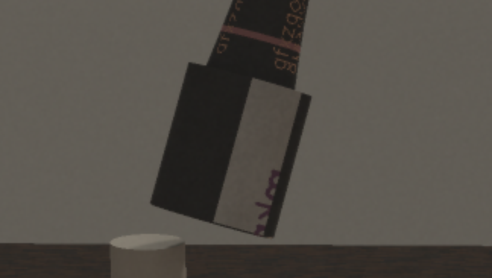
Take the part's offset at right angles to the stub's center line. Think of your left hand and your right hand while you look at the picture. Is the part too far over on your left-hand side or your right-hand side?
It's too far over on the right-hand side.

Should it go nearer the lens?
No

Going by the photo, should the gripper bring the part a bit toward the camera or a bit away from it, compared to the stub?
A bit away from the camera, 3.3 mm.

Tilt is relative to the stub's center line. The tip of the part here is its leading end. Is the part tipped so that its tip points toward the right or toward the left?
Its tip points toward the left.

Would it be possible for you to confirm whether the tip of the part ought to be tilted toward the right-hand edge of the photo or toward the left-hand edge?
It ought to be tilted toward the right-hand edge.

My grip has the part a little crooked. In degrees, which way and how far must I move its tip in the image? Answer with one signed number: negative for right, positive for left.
-17°

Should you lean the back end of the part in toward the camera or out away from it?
toward
